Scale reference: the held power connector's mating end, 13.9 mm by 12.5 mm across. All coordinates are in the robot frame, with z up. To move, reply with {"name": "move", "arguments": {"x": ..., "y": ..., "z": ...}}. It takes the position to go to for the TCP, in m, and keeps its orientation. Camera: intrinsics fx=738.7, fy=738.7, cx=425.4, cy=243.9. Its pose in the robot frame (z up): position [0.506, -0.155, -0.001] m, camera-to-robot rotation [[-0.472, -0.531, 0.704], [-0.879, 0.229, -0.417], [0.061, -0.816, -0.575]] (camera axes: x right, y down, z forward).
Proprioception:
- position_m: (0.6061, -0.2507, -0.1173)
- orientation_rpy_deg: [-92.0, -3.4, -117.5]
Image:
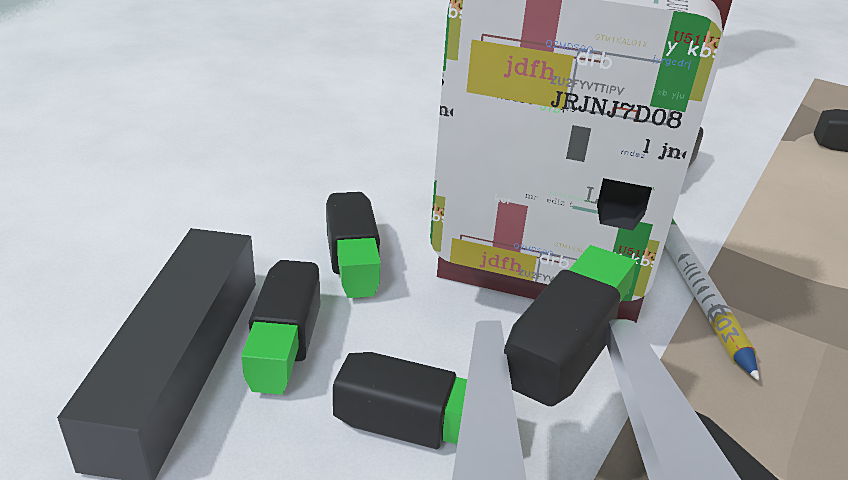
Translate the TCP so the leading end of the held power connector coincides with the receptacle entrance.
{"name": "move", "arguments": {"x": 0.6211, "y": -0.2653, "z": -0.1086}}
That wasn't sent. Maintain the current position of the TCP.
{"name": "move", "arguments": {"x": 0.6061, "y": -0.2507, "z": -0.1173}}
